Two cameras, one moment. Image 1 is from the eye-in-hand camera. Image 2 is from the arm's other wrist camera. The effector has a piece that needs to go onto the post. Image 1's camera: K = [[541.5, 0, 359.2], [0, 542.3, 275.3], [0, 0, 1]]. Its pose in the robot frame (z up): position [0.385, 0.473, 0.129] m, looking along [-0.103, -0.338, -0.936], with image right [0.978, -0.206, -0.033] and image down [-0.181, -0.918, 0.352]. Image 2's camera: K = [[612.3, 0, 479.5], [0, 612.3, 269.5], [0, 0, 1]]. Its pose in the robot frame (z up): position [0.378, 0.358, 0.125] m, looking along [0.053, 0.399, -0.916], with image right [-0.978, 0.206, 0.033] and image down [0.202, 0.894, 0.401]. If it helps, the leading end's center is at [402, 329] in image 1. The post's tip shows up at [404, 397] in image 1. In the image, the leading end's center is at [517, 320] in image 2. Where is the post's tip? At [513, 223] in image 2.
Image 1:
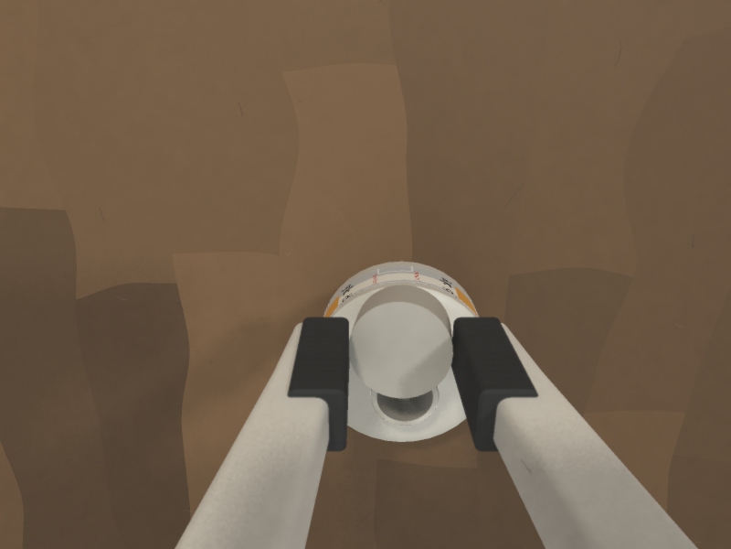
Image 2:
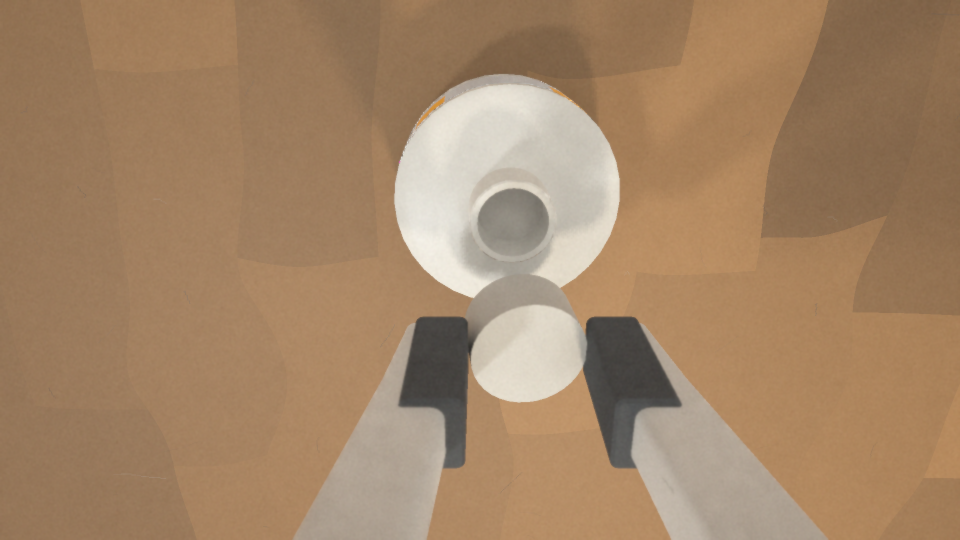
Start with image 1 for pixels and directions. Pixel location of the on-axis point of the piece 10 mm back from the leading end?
[400, 347]
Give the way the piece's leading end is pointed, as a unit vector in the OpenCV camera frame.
[0.13, -0.28, 0.95]
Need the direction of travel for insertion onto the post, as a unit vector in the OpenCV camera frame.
[0.03, -0.35, 0.94]
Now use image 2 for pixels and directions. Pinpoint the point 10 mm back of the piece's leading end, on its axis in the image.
[527, 349]
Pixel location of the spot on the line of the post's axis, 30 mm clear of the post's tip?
[530, 290]
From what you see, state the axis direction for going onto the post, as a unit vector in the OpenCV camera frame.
[-0.03, -0.40, 0.92]
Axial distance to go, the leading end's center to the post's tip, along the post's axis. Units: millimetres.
2.7 mm
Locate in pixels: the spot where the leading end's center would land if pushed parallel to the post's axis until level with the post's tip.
[516, 314]
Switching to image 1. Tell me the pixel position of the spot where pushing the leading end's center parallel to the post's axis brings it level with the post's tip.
[402, 324]
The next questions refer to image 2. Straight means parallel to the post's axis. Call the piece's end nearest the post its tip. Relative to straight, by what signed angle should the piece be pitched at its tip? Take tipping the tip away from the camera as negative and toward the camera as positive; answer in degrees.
-5.3°
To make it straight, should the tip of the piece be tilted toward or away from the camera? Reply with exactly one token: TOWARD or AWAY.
AWAY
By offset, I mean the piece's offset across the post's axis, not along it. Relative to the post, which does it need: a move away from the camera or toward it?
toward
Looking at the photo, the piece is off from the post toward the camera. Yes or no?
No
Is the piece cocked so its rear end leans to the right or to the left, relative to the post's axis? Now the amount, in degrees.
Right, 4.3 degrees
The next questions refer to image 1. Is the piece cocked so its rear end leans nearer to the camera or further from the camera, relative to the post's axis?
Nearer
